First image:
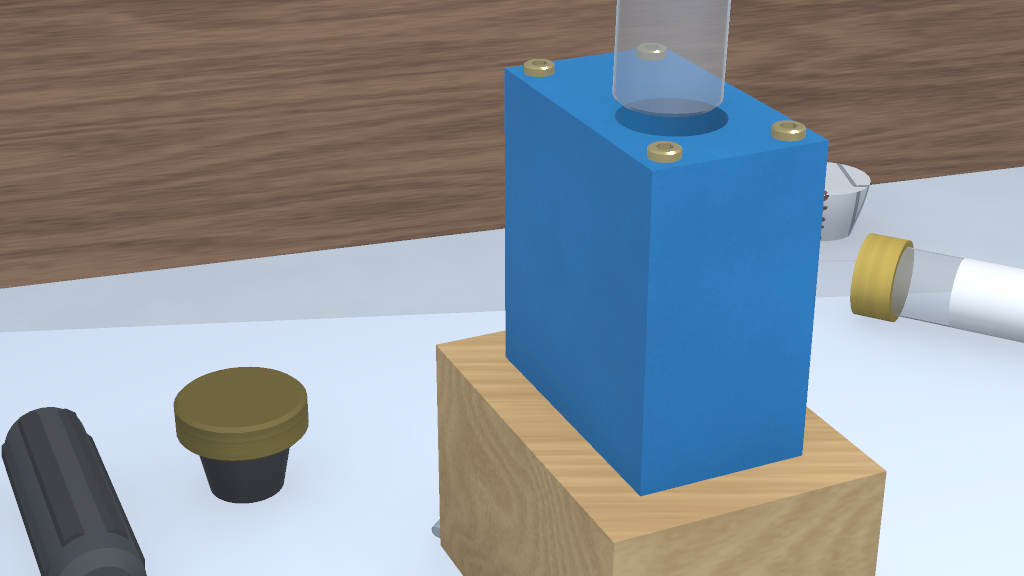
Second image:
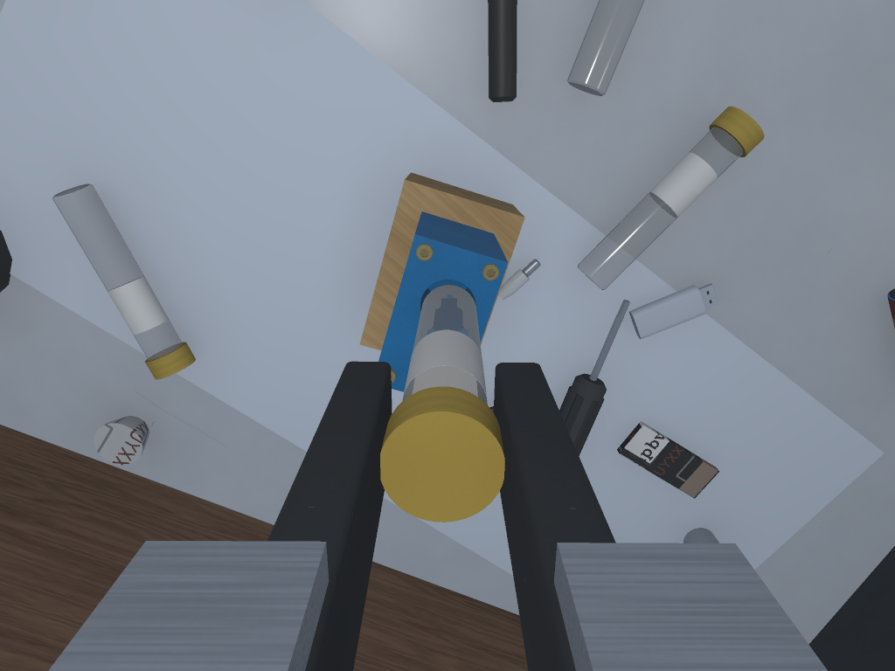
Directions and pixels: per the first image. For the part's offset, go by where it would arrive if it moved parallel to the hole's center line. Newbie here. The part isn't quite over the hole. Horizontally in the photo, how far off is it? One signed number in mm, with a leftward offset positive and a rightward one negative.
+0.9 mm

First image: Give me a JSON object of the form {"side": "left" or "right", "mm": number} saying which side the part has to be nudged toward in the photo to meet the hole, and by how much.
{"side": "right", "mm": 0.9}
